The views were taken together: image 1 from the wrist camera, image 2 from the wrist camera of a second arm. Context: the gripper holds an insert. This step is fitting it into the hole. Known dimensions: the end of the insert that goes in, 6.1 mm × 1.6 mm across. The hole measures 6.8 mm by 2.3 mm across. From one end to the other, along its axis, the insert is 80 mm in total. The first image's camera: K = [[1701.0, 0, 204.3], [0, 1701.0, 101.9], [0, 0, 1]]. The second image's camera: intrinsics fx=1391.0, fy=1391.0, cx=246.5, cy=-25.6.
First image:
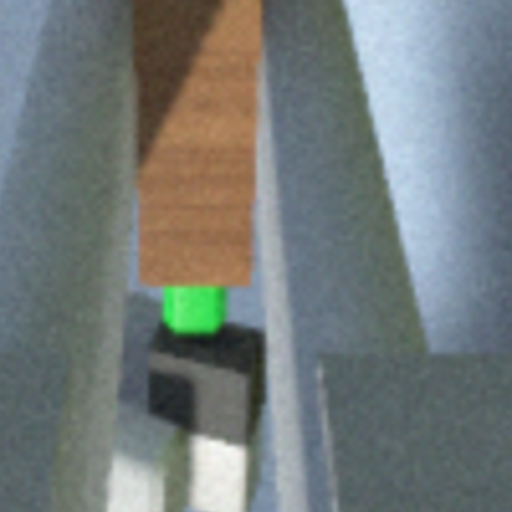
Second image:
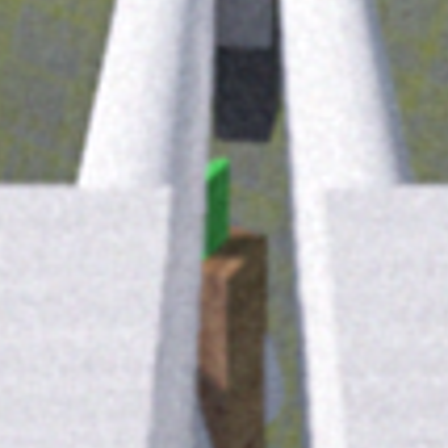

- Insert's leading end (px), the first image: [195, 323]
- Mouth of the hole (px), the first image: [208, 337]
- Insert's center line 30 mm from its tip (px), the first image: [196, 77]
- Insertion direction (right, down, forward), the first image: [-0.01, 0.78, 0.63]
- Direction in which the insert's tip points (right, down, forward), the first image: [-0.01, 0.78, 0.63]
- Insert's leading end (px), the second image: [211, 169]
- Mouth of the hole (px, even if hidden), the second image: [248, 122]
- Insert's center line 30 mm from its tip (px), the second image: [211, 393]
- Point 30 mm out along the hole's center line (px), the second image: [247, 352]
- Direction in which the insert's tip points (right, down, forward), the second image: [0.01, -0.94, -0.34]
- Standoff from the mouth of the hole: 6.2 mm
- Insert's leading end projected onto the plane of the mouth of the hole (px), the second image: [210, 119]
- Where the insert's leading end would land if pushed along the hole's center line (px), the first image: [194, 367]
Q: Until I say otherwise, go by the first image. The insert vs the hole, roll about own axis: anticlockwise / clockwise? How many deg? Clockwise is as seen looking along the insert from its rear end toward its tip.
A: Anticlockwise, 18.7 deg
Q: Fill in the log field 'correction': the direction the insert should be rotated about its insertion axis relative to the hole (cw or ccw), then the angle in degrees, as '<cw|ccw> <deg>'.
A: cw 18.7
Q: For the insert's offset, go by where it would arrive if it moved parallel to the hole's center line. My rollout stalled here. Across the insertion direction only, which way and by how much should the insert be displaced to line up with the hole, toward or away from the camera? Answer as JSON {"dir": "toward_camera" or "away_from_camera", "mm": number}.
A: {"dir": "away_from_camera", "mm": 4.0}
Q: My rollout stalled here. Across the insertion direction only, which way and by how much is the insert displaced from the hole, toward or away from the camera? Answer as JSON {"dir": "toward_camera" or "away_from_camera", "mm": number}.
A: {"dir": "toward_camera", "mm": 4.0}
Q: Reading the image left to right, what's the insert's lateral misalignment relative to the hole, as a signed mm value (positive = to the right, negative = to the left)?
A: -1.3 mm
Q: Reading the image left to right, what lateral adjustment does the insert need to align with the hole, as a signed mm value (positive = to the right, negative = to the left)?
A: +1.3 mm
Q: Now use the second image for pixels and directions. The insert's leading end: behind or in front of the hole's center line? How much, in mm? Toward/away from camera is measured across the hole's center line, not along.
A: Behind, 0.7 mm
